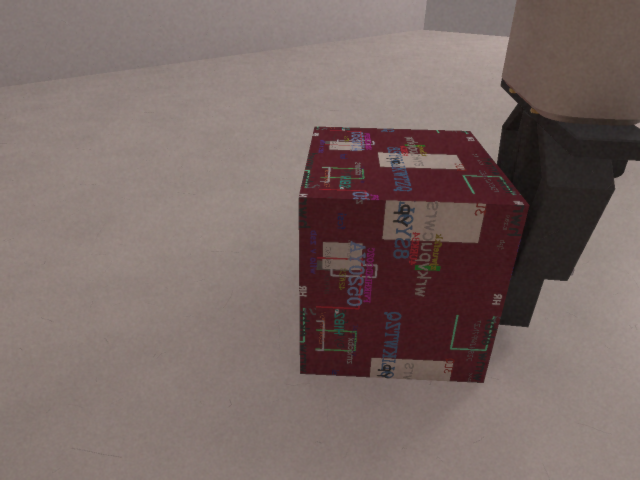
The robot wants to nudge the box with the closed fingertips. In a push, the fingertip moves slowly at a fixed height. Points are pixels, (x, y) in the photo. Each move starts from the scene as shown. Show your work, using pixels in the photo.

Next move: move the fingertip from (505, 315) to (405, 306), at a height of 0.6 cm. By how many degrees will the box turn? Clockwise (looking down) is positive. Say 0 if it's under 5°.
Center of mass: (391, 243)
The line of the push goes through the center of mass.
That leaves almost no lever to turn it.
Answer: 0

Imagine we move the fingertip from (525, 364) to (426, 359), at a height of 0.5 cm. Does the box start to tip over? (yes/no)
Center of mass: (391, 243)
The push is 0.5 cm up, and the edge of the base is 4.5 cm past the center of mass.
Tipping takes table friction over about 9.0, and most tables have less.
Answer: no

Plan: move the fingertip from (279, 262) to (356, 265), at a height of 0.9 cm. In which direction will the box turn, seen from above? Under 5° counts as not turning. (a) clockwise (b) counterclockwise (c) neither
Center of mass: (391, 243)
Looking along the push, its line passes 3.1 cm left of the center of mass.
Pushing on the left turns it clockwise.
Answer: a
